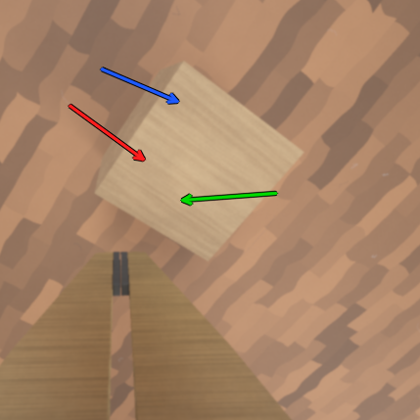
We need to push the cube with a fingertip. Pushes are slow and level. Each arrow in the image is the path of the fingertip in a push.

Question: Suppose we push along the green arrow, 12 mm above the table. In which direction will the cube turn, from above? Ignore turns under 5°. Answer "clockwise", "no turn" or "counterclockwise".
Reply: clockwise
